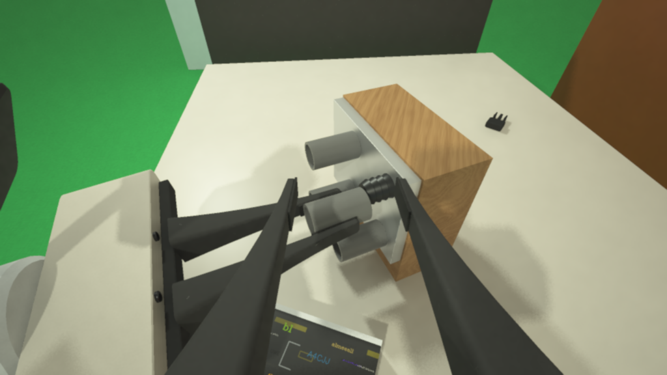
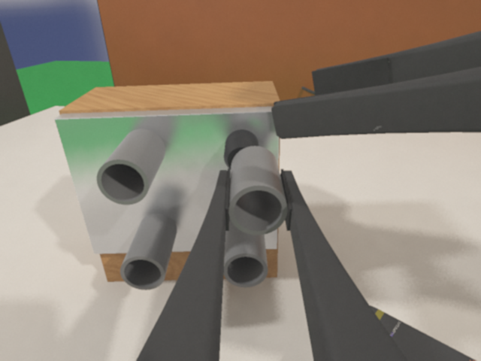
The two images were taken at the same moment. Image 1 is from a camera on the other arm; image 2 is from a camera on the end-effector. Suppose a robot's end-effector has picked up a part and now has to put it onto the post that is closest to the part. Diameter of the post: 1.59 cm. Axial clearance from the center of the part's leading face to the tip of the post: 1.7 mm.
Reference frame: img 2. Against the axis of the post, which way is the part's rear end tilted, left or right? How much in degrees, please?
0°
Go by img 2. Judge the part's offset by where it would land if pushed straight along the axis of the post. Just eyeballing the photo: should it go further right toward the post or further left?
It should go further left.
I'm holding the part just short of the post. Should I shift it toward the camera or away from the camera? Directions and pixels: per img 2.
I should shift it toward the camera.
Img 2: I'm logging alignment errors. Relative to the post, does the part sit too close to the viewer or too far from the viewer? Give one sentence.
It sits too far from the viewer.
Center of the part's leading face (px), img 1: x=364, y=203
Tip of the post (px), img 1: x=363, y=193
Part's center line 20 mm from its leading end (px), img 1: x=332, y=213
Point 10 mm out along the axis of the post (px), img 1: x=347, y=198
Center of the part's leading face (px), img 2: x=254, y=167
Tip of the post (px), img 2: x=242, y=160
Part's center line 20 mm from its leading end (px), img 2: x=256, y=190
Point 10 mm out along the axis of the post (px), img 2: x=242, y=171
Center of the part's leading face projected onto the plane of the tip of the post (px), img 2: x=254, y=165
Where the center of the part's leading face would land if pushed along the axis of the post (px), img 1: x=366, y=202
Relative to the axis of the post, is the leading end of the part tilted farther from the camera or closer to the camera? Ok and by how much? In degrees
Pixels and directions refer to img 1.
0°
